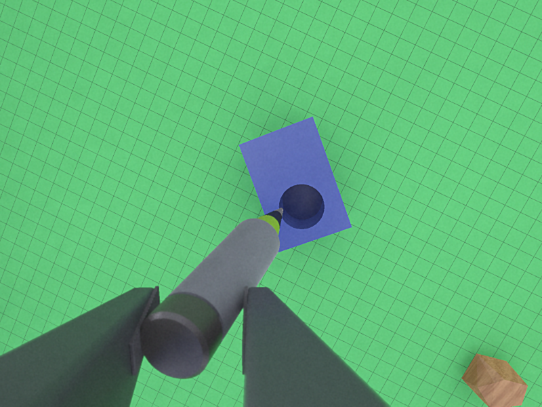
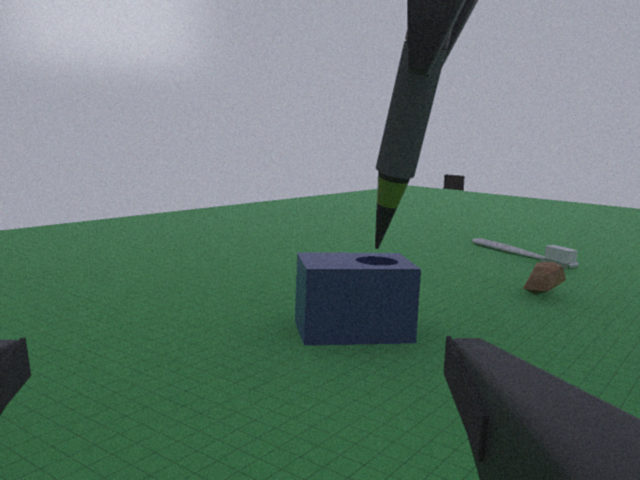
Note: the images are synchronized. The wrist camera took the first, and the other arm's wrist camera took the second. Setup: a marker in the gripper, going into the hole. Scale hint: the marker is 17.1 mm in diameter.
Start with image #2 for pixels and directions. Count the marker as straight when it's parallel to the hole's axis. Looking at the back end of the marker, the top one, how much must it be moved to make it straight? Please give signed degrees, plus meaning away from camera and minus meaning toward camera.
+12°
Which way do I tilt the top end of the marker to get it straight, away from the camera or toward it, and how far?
Away from the camera, 12 degrees
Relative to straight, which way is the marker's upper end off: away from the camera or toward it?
Its upper end is off toward the camera.
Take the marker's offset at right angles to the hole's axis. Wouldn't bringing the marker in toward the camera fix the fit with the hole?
No
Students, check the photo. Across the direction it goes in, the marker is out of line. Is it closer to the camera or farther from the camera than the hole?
Closer
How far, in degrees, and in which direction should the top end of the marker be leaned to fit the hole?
10° to the left
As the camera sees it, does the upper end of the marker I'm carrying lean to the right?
Yes
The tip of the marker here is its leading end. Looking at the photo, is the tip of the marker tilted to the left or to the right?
To the left.
